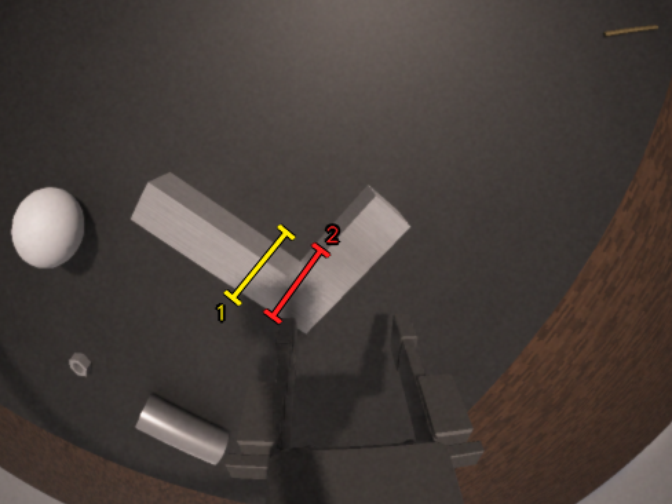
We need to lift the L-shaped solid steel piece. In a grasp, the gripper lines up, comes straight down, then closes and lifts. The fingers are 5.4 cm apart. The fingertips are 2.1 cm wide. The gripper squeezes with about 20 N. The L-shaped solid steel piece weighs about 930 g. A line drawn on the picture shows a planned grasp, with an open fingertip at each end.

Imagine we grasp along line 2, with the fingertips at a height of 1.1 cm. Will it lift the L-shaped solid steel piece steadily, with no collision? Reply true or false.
false
